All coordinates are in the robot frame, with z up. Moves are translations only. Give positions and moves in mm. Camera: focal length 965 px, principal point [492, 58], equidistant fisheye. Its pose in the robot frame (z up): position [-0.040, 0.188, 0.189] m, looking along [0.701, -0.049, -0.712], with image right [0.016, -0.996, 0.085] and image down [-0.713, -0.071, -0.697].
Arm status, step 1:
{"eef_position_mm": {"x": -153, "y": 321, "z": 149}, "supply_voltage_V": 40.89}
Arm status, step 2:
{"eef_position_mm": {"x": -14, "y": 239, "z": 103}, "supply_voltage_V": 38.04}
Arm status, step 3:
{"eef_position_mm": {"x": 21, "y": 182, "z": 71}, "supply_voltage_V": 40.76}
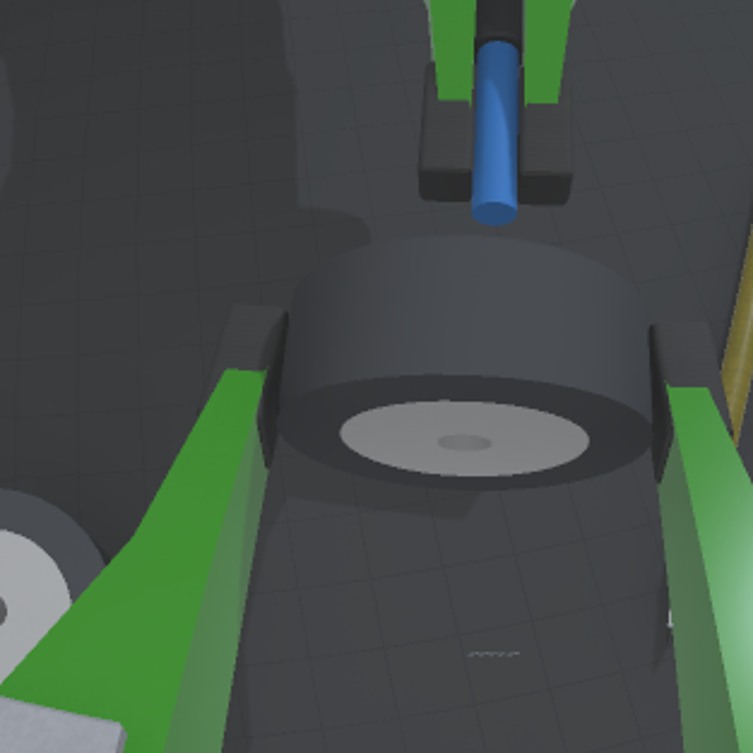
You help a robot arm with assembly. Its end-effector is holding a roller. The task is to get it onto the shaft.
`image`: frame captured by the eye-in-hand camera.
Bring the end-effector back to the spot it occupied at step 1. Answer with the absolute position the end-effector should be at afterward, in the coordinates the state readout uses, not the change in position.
{"x": -153, "y": 321, "z": 149}
